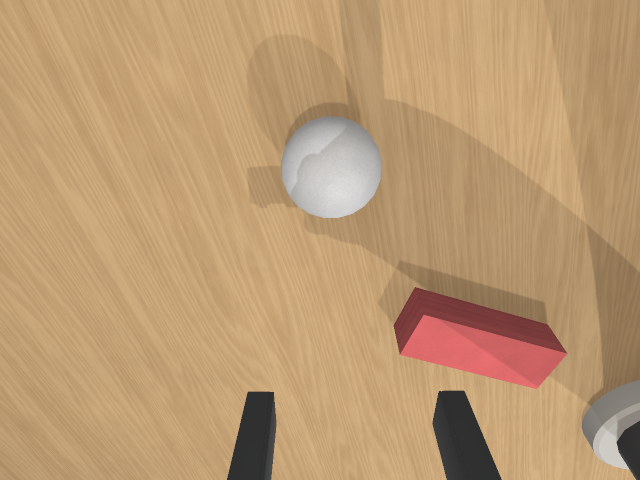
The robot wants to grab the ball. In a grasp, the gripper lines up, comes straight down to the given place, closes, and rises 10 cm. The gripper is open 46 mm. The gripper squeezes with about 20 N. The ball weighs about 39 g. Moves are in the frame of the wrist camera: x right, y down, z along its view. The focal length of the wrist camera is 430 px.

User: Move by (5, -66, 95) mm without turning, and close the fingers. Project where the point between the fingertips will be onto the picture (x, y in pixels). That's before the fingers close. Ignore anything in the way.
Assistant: (349, 204)

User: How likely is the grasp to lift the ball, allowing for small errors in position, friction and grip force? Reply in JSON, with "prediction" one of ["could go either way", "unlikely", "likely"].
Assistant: {"prediction": "unlikely"}

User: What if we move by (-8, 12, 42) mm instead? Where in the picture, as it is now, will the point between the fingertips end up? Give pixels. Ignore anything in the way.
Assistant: (325, 396)

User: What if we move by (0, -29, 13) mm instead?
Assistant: (351, 299)
